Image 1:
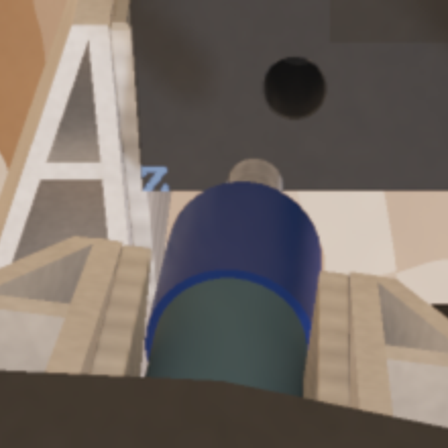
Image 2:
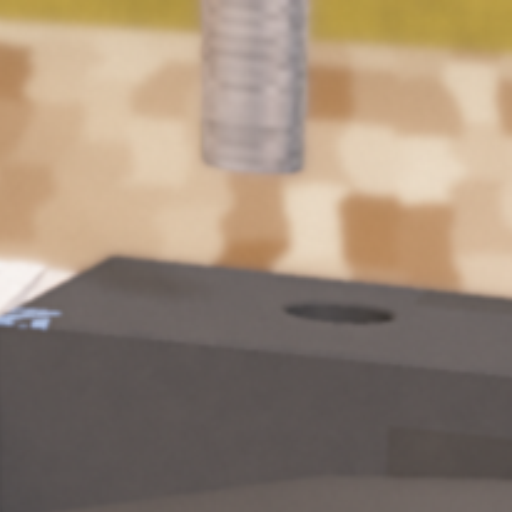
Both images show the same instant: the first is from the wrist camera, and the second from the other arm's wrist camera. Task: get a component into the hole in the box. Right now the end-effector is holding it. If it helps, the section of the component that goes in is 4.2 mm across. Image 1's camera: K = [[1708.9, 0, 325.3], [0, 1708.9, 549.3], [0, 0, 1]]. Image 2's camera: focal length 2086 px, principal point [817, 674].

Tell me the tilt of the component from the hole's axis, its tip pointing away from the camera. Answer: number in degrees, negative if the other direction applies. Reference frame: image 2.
0
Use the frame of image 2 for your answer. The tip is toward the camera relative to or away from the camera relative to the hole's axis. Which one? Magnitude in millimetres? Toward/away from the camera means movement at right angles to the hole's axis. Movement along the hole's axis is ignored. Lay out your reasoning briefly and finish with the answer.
Image 2: tip at [253, 167], hole at [339, 311]
Image 1: tip at [255, 184], hole at [294, 88]
Let g be the gap along the axis, d the offset away from image 2's camera, and s the offset to the right in image 2
s ≈ -3.8 mm
In image 2 it looks 5.5 mm out along the axis: 0.98 g + 0.19 d = 5.5
In image 1 it looks 7.3 mm out along the axis: 0.32 g - 0.91 d - 0.26 s = 7.3
Solving: g = 6.5 mm, d = -4.6 mm
So: 4.6 mm toward
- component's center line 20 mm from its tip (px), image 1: [238, 296]
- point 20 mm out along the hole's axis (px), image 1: [285, 184]
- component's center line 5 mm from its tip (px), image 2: [255, 40]
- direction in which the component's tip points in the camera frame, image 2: [-0.11, 0.94, 0.33]
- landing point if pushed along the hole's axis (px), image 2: [249, 327]
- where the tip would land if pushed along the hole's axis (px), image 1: [259, 153]
